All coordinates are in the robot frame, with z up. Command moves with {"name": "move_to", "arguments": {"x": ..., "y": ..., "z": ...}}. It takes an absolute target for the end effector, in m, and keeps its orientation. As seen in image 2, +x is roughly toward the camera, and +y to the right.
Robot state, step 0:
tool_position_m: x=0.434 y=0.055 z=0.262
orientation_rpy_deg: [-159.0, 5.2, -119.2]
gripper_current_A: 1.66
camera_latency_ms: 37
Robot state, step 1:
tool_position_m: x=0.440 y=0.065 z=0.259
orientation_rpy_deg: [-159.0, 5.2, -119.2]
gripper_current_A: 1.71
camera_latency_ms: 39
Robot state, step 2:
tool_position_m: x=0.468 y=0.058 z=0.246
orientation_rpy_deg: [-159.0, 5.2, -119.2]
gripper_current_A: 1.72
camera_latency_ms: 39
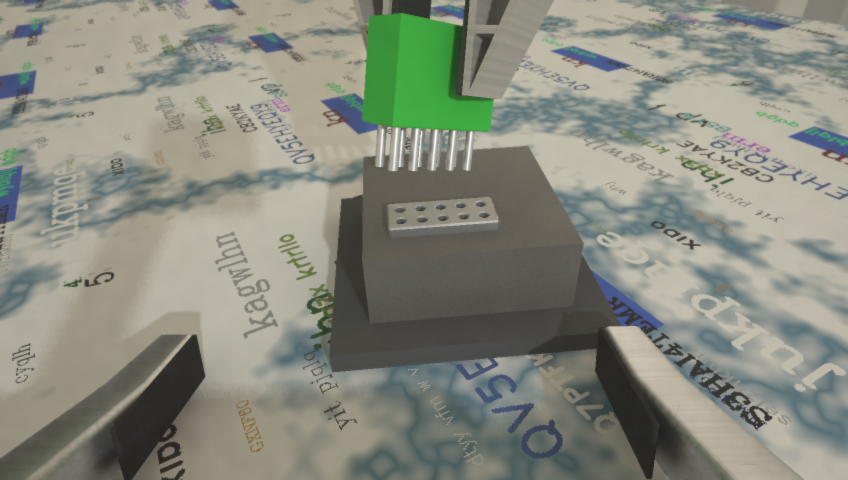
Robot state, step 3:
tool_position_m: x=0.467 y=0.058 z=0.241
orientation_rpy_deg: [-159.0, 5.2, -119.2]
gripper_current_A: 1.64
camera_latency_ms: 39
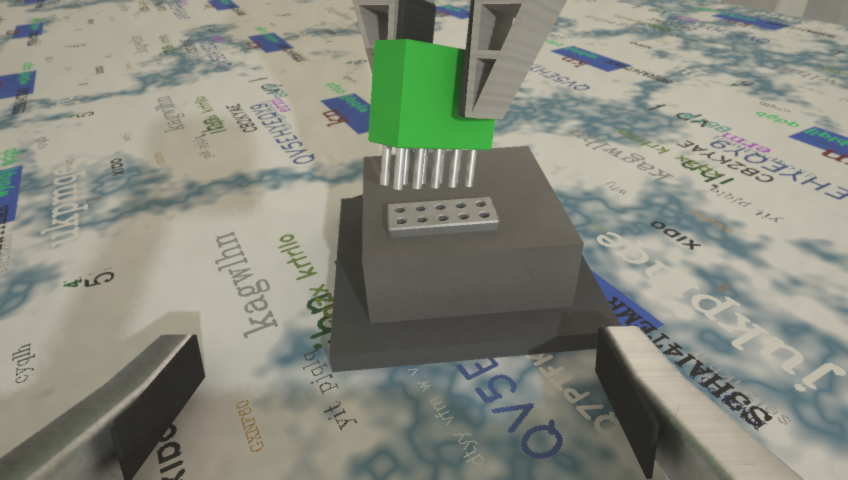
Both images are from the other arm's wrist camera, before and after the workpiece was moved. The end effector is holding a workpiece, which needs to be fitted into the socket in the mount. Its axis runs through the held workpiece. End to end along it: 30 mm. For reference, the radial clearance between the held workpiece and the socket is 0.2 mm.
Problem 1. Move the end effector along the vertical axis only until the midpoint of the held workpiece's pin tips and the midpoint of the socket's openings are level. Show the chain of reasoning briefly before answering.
Now at x=0.467 y=0.058 z=0.241
Move by x=0.000 y=0.000 z=-0.011
x: 0.467 + 0.000 = 0.467
y: 0.058 + 0.000 = 0.058
z: 0.241 - 0.011 = 0.230
Answer: {"name": "move_to", "arguments": {"x": 0.467, "y": 0.058, "z": 0.230}}

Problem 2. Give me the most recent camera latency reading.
39 ms
